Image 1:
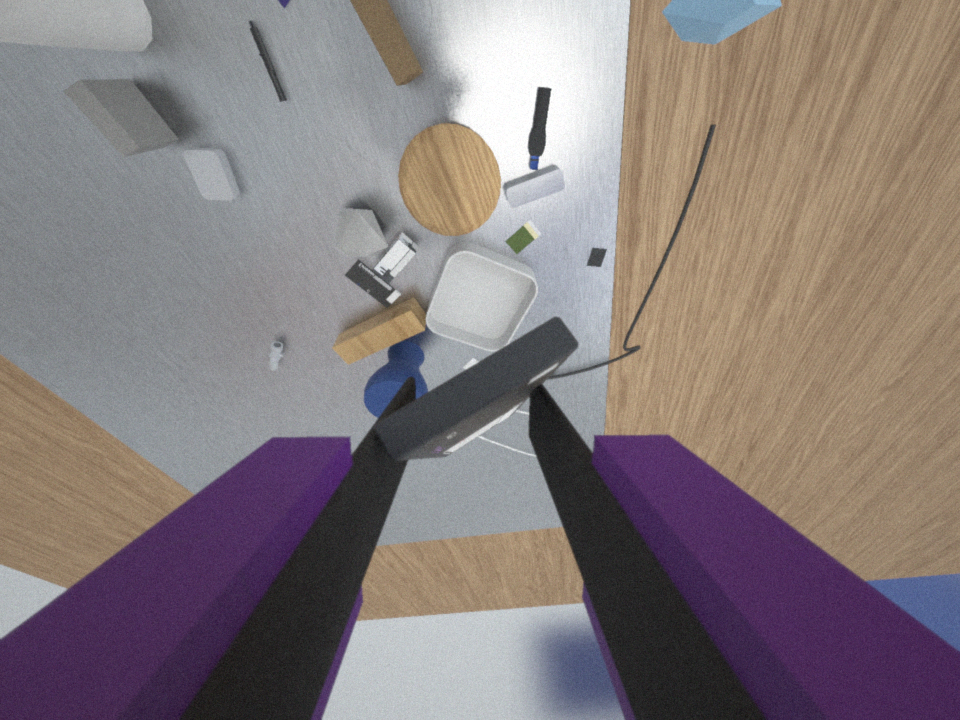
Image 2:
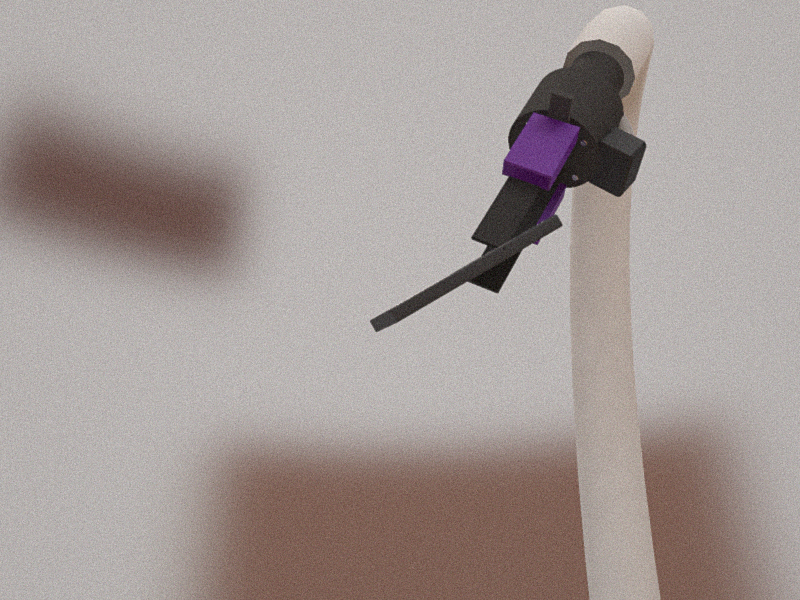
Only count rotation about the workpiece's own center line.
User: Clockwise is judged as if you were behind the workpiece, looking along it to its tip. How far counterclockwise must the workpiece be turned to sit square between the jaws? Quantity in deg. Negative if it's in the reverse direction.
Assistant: -32
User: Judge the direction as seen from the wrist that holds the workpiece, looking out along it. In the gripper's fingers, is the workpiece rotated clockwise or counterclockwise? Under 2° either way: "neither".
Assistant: counterclockwise
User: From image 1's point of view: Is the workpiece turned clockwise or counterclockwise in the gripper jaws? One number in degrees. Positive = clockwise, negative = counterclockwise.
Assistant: -32
